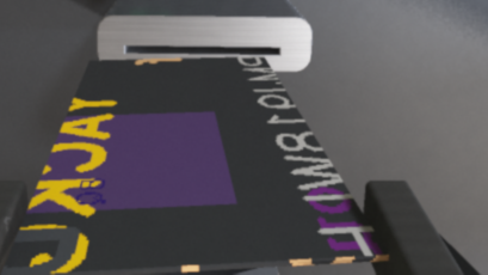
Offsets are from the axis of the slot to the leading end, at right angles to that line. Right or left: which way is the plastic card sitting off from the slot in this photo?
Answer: left

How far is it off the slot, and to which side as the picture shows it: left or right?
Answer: 8 mm to the left

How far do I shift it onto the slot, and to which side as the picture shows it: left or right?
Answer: 8 mm to the right

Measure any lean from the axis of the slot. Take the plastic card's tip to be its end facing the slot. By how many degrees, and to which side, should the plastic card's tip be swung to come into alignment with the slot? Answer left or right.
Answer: 4 degrees, right

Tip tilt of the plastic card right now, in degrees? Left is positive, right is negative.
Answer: +4°

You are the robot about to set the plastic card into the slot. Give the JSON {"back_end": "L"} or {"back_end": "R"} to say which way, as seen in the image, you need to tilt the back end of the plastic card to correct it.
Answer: {"back_end": "L"}

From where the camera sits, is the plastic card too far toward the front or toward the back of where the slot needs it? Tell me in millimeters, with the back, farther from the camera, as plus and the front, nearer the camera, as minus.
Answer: -5 mm

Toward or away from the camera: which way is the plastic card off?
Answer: Toward the camera

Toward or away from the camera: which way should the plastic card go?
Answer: Away from the camera
